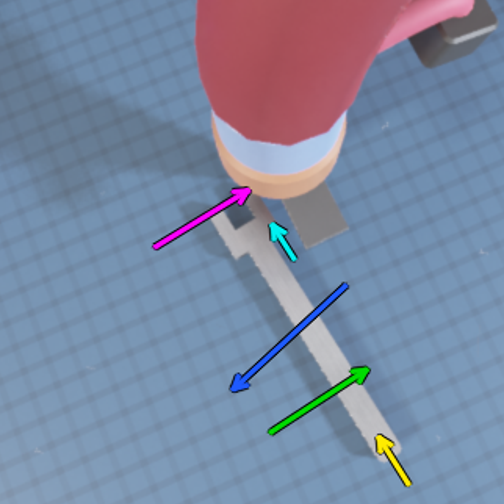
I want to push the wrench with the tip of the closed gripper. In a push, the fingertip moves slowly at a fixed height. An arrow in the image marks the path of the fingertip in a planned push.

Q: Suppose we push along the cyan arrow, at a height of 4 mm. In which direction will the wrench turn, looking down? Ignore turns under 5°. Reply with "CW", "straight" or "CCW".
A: straight
